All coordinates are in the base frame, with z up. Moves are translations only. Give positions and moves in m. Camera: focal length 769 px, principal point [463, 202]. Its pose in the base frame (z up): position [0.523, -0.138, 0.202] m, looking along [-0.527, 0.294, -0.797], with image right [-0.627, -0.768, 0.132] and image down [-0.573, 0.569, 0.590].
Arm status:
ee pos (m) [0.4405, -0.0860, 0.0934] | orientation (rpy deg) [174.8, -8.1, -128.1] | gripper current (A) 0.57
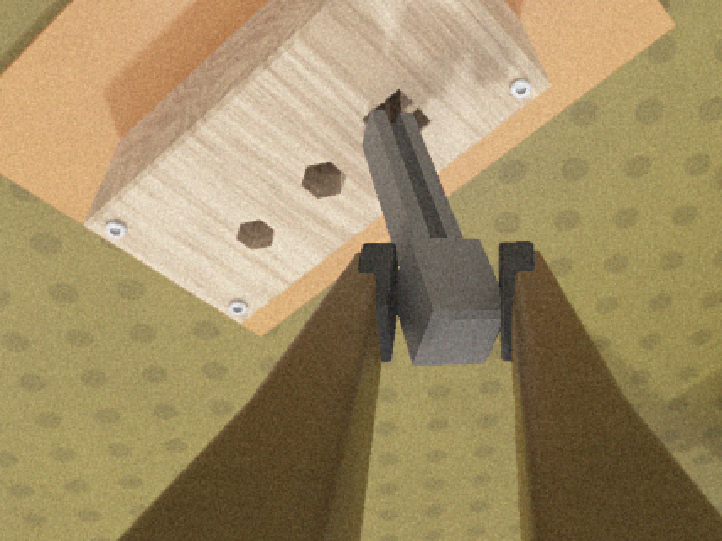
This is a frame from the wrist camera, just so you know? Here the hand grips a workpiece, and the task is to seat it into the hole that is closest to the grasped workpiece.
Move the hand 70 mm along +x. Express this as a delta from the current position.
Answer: [0.0700, 0.0000, 0.0000]
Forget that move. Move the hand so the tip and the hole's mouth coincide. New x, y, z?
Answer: [0.4397, -0.0885, 0.0923]
